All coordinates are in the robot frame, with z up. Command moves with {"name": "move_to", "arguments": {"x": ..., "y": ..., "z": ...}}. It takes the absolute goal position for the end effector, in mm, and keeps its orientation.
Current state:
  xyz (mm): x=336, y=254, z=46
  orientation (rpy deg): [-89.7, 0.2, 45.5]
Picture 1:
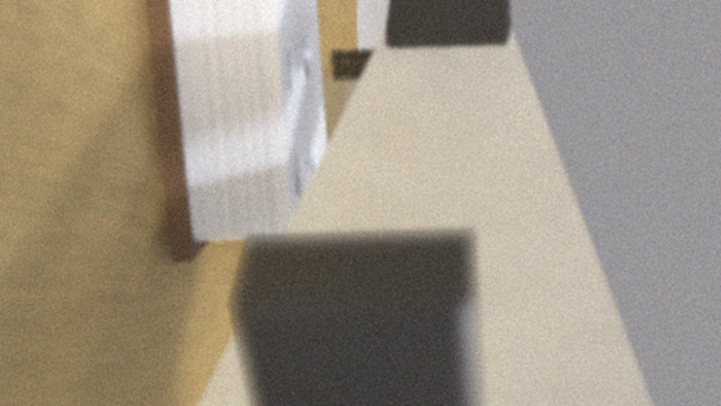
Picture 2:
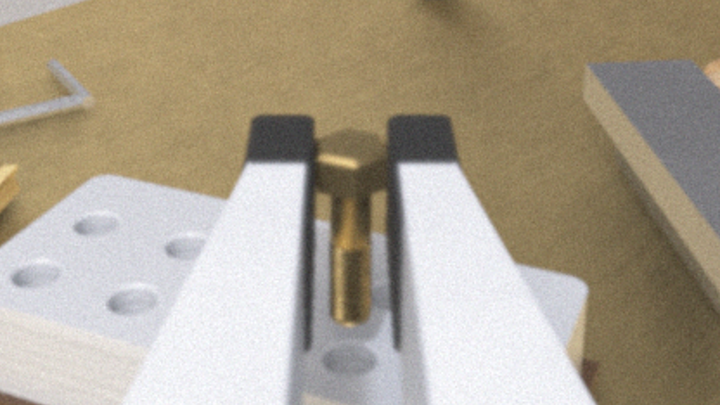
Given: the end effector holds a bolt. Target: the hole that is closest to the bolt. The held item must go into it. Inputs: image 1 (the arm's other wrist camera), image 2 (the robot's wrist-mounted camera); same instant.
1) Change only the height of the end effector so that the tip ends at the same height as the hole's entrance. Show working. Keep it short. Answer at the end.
Now at x=336, y=254, z=46
Move by x=0, y=0, z=-7
x: 336 + 0 = 336
y: 254 + 0 = 254
z: 46 - 7 = 39
Answer: {"name": "move_to", "arguments": {"x": 336, "y": 254, "z": 39}}
